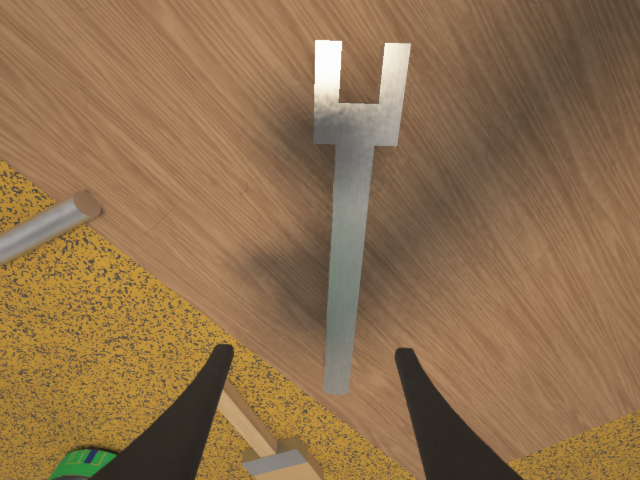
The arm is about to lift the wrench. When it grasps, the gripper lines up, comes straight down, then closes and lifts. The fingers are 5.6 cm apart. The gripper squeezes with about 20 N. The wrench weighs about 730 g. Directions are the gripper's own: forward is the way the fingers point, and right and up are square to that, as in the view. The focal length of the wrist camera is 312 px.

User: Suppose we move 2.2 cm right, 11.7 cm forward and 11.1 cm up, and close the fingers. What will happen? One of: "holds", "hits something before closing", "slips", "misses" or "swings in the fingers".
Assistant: misses
